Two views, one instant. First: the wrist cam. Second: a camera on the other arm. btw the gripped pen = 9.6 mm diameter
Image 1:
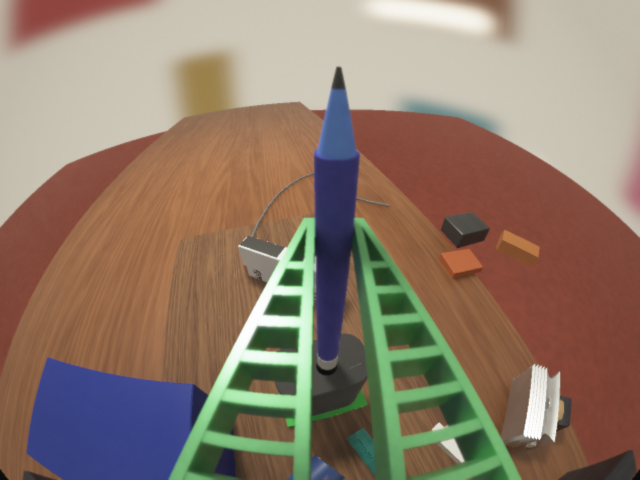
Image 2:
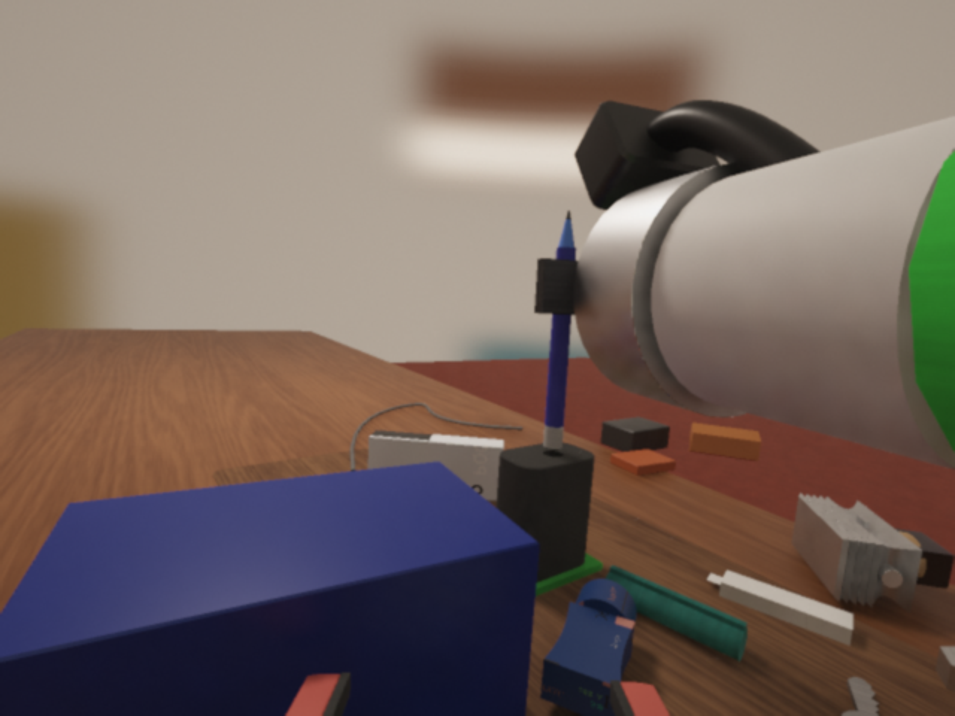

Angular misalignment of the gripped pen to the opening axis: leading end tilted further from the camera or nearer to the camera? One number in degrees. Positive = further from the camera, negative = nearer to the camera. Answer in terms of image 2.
-1

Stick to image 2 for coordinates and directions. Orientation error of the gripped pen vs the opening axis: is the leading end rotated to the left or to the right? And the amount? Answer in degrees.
1° right

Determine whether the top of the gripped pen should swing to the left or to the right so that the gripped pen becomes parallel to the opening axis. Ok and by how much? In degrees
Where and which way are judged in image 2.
1° right

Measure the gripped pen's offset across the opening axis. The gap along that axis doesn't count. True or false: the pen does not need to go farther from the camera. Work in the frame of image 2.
True

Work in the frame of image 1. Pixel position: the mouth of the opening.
(326, 366)

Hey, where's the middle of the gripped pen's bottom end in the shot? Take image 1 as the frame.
(327, 361)

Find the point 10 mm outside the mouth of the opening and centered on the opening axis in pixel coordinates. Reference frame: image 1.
(327, 358)

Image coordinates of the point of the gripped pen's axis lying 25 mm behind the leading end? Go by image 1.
(328, 338)

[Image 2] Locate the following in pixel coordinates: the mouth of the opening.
(553, 453)

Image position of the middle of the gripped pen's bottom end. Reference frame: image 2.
(552, 448)

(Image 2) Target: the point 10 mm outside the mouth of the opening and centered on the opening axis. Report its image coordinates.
(554, 434)

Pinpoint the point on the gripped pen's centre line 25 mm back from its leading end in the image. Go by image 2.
(556, 399)

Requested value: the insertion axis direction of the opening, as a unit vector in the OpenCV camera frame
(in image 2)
[-0.06, 0.99, 0.13]

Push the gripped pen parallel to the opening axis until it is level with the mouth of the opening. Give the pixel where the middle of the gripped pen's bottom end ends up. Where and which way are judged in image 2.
(552, 452)

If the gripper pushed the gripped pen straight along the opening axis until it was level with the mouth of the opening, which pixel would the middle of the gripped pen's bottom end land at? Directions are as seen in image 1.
(327, 363)
